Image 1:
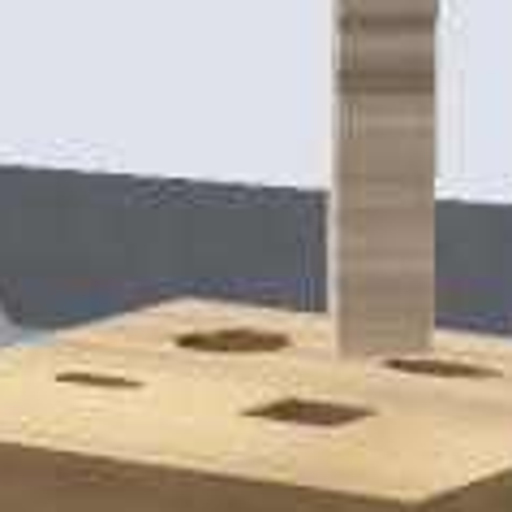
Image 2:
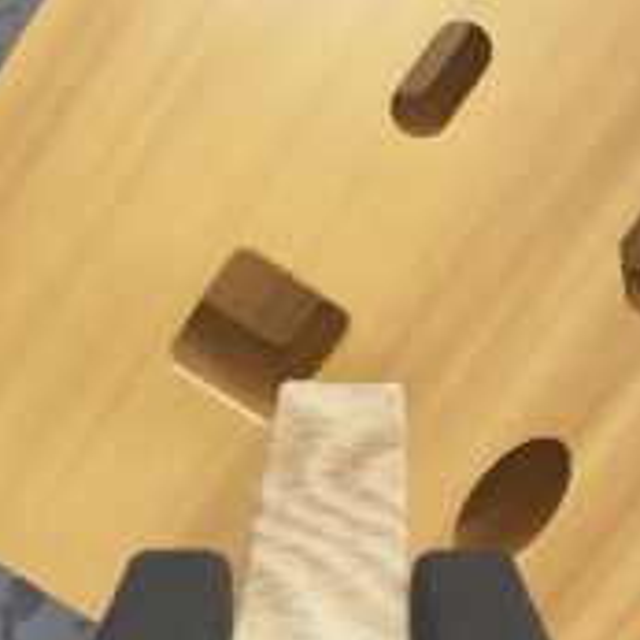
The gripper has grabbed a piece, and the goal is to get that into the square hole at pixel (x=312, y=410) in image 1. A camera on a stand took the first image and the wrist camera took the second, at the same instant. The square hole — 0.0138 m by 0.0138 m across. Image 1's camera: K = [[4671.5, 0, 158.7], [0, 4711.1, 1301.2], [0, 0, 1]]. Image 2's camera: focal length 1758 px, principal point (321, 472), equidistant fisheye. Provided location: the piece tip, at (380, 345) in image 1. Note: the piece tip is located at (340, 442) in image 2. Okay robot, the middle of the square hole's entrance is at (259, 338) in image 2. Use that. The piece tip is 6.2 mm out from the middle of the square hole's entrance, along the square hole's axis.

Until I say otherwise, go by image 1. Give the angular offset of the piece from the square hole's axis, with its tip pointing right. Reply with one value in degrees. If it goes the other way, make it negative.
+1

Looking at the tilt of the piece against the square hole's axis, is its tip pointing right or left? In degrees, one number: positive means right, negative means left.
+1

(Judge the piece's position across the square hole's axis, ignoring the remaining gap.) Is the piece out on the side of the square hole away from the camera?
Yes

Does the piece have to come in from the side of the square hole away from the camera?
Yes

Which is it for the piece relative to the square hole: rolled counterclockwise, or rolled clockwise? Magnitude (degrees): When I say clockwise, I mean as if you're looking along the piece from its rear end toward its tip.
Counterclockwise, 34°

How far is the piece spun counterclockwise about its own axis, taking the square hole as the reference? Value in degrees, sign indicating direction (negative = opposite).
+34

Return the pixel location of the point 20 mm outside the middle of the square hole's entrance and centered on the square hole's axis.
(315, 241)

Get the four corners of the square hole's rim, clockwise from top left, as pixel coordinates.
(233, 413), (294, 394), (390, 407), (331, 427)

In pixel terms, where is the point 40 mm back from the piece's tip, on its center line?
(383, 6)

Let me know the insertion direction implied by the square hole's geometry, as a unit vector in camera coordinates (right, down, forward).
[-0.01, 0.93, 0.38]

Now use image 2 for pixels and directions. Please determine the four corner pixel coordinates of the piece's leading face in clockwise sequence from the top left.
(278, 381), (403, 383), (402, 501), (279, 500)

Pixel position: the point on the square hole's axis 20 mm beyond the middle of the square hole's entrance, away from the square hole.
(251, 403)

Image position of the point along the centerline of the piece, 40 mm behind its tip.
(328, 614)

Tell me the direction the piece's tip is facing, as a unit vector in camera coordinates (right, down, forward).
[0.03, -0.34, 0.94]

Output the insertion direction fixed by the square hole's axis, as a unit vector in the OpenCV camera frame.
[0.00, -0.36, 0.93]

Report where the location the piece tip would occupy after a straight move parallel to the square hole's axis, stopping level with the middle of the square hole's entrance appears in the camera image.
(340, 421)

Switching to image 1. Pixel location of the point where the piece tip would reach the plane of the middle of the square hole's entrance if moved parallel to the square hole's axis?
(379, 397)
